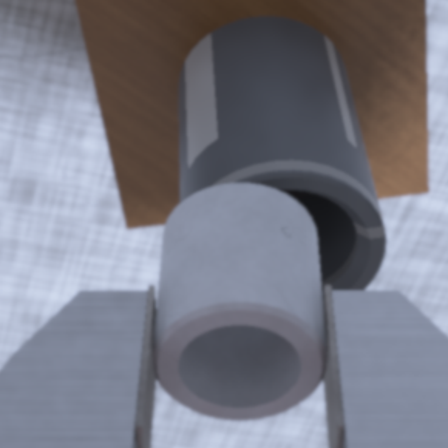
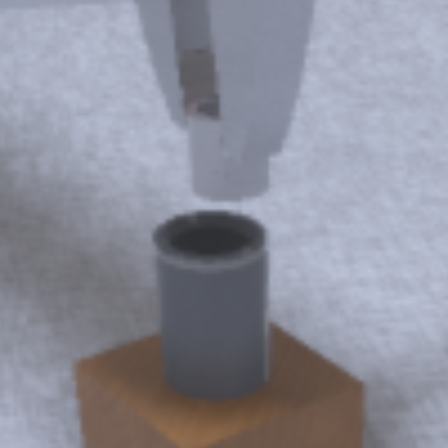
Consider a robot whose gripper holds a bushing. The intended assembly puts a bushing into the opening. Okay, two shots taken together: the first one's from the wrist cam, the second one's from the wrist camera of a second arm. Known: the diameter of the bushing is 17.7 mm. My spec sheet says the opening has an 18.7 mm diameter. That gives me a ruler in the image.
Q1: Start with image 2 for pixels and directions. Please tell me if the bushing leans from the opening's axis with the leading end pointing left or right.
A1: right
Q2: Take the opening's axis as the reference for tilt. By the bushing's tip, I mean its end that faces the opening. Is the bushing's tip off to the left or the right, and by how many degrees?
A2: The right, 2°
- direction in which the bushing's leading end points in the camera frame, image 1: [0.00, -0.56, 0.83]
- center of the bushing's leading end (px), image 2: [231, 187]
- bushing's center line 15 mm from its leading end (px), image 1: [239, 343]
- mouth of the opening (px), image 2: [210, 233]
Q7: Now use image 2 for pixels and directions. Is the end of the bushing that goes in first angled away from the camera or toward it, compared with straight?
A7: toward
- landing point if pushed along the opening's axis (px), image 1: [236, 202]
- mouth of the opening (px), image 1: [284, 254]
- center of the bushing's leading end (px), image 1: [239, 242]
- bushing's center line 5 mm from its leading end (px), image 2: [229, 165]
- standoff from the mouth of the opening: 6.9 mm
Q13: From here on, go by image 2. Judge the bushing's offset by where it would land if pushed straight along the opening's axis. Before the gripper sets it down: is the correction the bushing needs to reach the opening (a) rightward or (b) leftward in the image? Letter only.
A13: b
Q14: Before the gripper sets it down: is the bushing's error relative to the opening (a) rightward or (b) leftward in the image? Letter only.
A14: a
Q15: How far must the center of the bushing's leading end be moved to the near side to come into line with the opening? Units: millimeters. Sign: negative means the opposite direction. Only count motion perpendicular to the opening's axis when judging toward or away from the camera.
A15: 9.4
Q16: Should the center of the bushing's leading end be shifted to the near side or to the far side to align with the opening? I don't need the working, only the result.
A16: near side
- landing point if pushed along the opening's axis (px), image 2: [232, 215]
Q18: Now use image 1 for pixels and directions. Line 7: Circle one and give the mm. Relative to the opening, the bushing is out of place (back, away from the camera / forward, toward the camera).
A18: Forward, toward the camera, 9.4 mm
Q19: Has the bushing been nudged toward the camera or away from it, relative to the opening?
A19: Toward it
